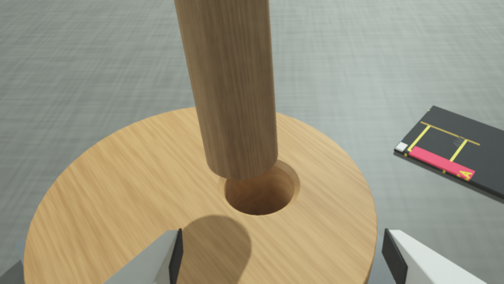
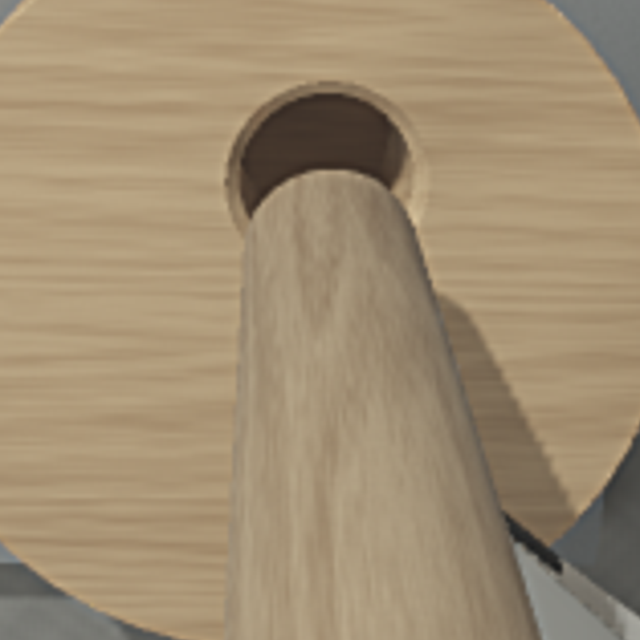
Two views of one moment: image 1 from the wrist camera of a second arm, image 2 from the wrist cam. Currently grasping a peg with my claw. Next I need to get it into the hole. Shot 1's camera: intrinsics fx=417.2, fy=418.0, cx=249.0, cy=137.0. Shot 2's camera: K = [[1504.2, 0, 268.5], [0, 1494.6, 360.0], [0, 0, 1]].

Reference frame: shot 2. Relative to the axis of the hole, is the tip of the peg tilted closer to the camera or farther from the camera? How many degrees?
closer, 0.4°
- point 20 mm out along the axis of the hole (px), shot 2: (339,220)
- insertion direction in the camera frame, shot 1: [0.05, 0.77, 0.64]
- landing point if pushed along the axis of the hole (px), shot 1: (244,190)
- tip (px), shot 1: (242,154)
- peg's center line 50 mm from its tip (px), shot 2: (349,401)
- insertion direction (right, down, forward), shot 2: [-0.04, -0.35, 0.93]
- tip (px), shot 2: (330,254)
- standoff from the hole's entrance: 17 mm
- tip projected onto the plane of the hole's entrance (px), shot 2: (321,221)
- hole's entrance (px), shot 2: (327,183)
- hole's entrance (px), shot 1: (258,184)

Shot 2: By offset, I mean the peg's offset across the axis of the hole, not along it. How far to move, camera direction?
5 mm toward the camera.
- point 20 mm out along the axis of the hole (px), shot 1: (256,141)

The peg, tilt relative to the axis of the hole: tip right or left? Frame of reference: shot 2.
right
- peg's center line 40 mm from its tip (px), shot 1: (227,41)
